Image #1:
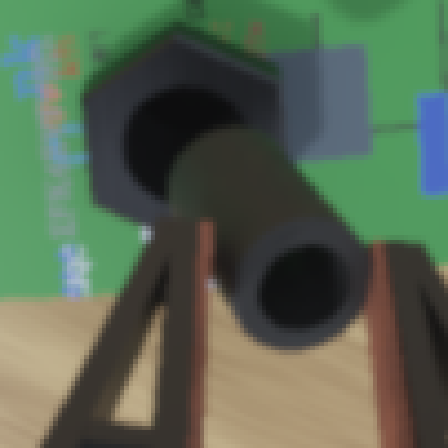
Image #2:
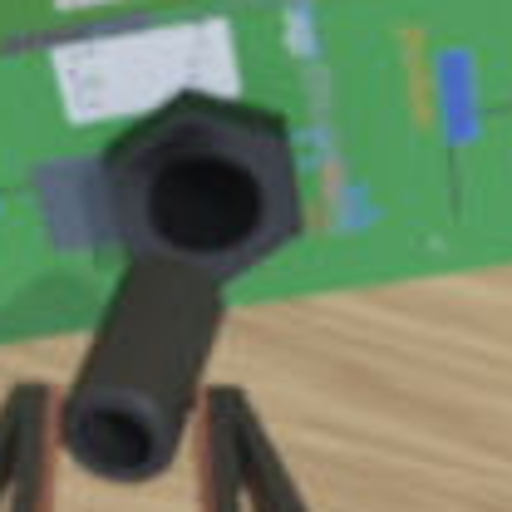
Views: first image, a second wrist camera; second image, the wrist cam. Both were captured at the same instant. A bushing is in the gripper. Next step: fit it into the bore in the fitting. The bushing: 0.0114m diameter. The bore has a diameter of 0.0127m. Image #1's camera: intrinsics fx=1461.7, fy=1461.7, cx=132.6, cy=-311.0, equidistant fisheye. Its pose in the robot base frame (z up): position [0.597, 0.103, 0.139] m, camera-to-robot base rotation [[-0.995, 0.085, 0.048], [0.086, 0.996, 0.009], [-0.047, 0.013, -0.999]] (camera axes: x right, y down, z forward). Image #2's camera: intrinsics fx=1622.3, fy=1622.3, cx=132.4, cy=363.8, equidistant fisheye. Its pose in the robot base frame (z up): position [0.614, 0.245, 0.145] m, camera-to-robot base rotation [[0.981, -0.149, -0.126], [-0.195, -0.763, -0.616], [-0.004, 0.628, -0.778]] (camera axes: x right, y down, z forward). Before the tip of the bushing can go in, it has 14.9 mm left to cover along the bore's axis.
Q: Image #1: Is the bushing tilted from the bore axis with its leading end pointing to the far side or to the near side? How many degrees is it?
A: near side, 2°
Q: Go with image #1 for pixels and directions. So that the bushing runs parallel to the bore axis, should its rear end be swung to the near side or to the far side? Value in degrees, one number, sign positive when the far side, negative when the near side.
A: -2
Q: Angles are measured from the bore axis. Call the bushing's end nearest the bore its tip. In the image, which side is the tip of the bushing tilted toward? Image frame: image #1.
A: Left
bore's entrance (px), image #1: (185, 146)
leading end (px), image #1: (230, 186)
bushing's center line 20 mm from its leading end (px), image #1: (298, 279)
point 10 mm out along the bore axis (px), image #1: (184, 180)
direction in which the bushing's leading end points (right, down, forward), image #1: [-0.20, -0.04, 0.98]
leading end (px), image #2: (170, 300)
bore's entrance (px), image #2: (205, 205)
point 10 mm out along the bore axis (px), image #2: (208, 259)
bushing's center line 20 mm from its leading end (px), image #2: (119, 428)
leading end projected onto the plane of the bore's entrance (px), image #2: (168, 217)
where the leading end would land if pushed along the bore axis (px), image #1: (227, 135)
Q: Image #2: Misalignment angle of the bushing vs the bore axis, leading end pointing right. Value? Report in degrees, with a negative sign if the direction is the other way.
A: 14
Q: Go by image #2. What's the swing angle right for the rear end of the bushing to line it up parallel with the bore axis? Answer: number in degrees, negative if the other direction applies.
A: 14
